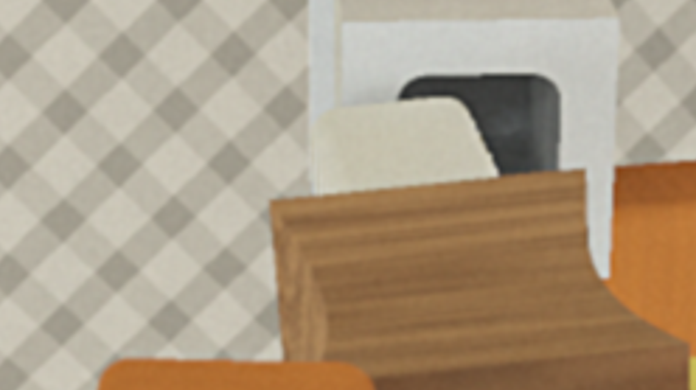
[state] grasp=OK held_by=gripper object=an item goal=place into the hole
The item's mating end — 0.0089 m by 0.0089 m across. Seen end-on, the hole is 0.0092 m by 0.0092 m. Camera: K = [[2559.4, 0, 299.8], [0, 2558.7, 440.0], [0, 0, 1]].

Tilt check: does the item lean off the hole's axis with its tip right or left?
left
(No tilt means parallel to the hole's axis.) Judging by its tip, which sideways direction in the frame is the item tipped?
Left
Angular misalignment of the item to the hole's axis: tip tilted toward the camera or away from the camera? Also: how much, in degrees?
toward, 1 deg
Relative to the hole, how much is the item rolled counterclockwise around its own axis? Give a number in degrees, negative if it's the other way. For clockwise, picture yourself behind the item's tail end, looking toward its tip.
4
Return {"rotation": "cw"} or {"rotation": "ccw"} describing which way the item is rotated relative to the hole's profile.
{"rotation": "ccw"}
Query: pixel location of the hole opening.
(478, 153)
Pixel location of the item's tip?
(392, 177)
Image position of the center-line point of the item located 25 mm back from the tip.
(455, 347)
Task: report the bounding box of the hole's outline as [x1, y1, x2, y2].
[395, 72, 562, 232]
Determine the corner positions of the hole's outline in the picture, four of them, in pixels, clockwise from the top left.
(396, 74), (562, 72), (557, 229), (395, 232)
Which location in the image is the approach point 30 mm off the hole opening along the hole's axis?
(528, 358)
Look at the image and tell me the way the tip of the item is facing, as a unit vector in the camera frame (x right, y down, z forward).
[-0.09, -0.41, 0.91]
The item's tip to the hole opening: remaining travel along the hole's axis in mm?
1 mm
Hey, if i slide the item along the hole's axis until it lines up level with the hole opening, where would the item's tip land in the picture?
(391, 169)
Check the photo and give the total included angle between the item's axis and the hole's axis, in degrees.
4 deg
